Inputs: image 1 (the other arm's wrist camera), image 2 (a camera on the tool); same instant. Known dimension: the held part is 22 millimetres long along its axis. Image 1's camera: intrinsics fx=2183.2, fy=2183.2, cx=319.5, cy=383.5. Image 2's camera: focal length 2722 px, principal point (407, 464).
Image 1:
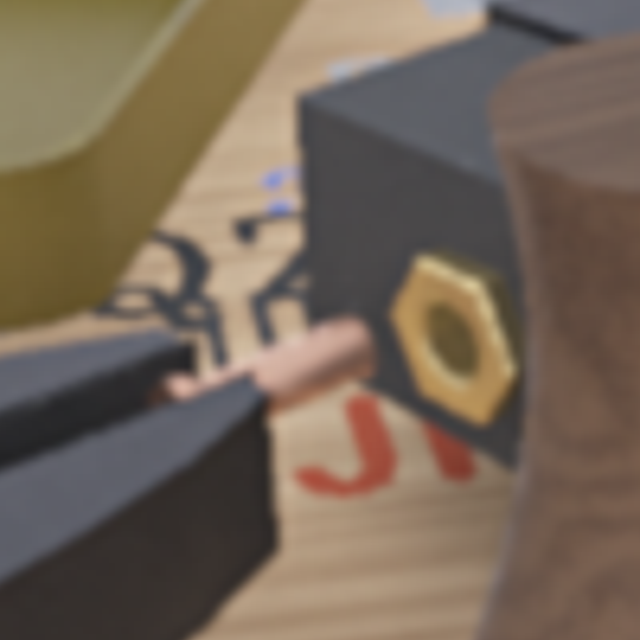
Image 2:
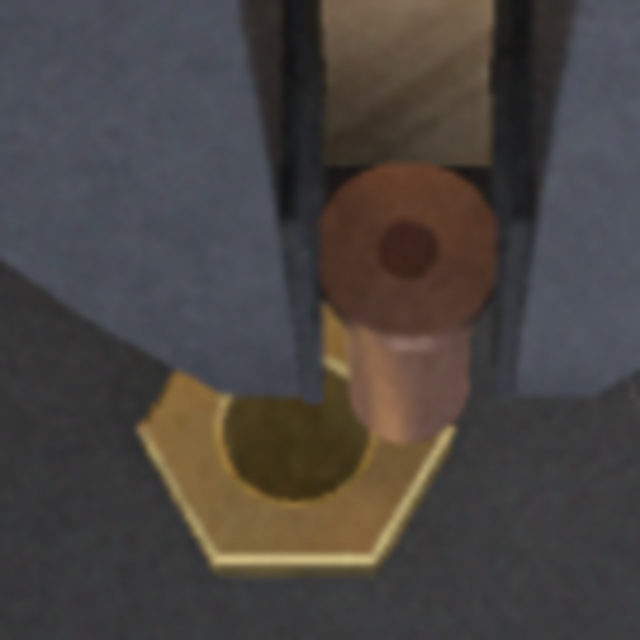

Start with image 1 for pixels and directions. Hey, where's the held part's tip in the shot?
(355, 347)
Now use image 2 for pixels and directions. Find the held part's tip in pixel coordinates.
(407, 386)
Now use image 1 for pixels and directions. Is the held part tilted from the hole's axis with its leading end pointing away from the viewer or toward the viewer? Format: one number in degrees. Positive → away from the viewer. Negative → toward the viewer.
0
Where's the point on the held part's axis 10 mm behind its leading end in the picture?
(276, 382)
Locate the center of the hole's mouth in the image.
(448, 342)
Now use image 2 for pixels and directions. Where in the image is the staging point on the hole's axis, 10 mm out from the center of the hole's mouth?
(288, 376)
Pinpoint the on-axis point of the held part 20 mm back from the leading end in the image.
(407, 264)
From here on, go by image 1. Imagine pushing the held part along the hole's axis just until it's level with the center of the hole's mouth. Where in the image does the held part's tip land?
(407, 324)
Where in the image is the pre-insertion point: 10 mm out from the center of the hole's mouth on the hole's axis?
(372, 377)
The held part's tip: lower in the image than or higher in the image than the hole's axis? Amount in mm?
higher, 3 mm
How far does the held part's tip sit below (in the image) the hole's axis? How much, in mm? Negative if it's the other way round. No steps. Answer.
-3
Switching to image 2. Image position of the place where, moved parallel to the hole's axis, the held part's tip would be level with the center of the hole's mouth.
(407, 421)
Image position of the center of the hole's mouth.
(295, 428)
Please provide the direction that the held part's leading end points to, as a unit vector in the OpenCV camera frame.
[0.00, 0.26, 0.97]
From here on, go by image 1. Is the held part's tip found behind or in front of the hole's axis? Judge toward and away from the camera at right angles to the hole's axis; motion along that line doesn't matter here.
behind
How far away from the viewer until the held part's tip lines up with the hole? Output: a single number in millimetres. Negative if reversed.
-5
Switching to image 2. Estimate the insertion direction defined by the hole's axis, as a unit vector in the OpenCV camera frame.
[0.00, 0.26, 0.97]
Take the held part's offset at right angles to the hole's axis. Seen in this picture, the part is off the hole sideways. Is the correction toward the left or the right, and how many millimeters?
Toward the left, 6 mm
